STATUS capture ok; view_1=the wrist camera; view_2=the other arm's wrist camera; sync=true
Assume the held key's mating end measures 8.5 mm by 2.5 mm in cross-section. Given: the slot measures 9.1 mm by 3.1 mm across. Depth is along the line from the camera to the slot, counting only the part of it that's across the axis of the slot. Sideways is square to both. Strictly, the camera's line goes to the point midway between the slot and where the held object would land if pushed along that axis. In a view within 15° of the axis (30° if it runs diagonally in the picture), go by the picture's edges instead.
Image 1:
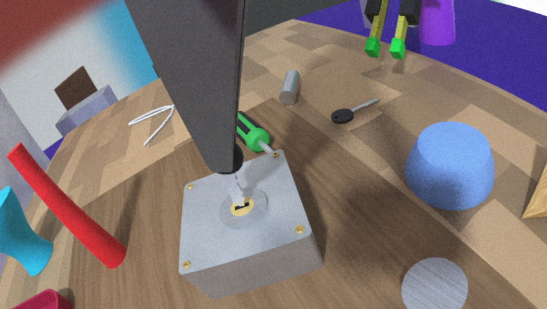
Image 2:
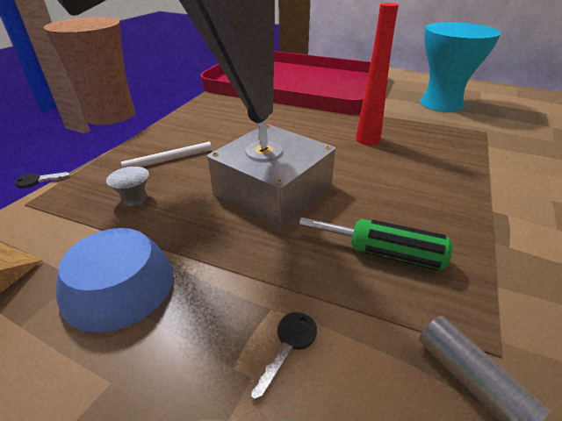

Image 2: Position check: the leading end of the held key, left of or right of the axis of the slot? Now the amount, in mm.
0 mm
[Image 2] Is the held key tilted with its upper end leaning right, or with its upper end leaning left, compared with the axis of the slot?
left
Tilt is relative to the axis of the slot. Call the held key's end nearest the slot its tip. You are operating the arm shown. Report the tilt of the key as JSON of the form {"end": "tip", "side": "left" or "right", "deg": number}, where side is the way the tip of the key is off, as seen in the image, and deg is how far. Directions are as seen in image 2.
{"end": "tip", "side": "right", "deg": 3}
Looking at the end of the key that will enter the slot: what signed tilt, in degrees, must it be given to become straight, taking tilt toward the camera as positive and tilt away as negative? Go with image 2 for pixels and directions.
6°
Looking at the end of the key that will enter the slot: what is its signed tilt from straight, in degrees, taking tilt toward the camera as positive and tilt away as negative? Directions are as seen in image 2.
-6°
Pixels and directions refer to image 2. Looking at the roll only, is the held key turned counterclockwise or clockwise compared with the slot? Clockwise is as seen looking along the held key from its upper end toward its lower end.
clockwise
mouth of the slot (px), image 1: (242, 206)
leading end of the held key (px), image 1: (242, 204)
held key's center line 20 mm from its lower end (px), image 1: (232, 178)
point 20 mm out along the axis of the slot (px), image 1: (228, 182)
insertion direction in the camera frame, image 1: [0.30, 0.74, 0.60]
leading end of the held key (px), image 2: (263, 148)
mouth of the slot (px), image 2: (263, 149)
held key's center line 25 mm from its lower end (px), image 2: (260, 121)
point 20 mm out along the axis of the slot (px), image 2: (263, 126)
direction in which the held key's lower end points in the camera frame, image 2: [0.05, 0.72, 0.70]
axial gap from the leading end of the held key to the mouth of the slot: 1 mm
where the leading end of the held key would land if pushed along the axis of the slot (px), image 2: (263, 149)
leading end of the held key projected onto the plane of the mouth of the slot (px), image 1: (243, 205)
